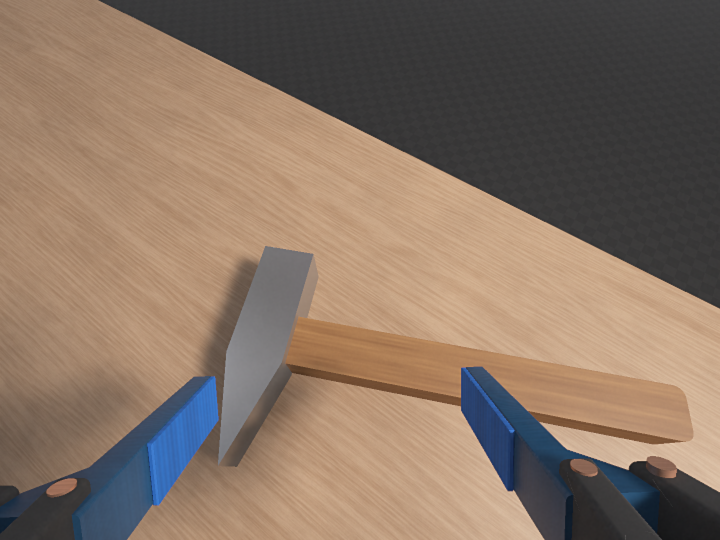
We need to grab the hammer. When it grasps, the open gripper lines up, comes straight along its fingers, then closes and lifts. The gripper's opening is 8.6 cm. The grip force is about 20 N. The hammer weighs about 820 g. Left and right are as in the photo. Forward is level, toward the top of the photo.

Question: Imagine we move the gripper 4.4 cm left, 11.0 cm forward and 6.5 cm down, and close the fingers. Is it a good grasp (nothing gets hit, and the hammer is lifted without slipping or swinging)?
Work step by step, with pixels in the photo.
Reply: Open fingertips: (213, 237) and (347, 233)
Their height above the table: 2.9 cm
Way in: clear.
The fingers overlap it by 0.8 cm from their tips.
They meet a corner or a slope.
That's too steep for friction to hold.
Answer: No
